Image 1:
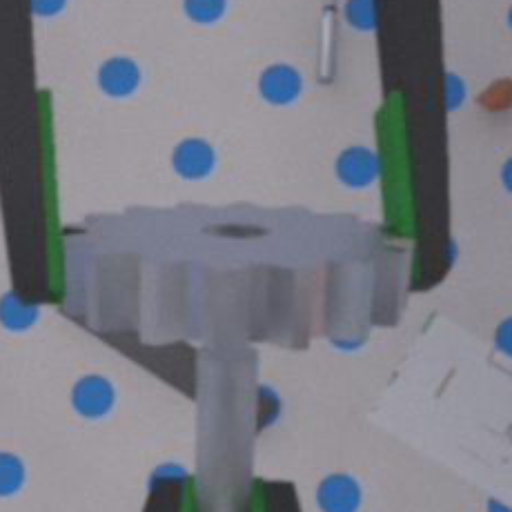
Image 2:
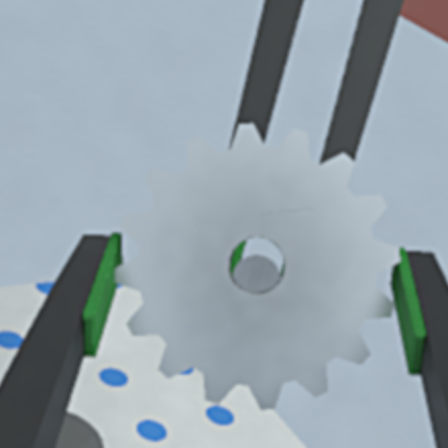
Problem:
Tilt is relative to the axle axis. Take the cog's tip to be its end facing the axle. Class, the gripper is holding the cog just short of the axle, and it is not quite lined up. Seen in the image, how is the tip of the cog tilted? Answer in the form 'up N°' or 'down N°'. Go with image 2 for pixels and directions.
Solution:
up 3°

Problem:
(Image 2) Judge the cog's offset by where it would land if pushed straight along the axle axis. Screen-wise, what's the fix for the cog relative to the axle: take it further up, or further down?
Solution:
Take it further down on the screen.

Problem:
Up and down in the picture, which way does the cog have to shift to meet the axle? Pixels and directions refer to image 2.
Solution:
Down
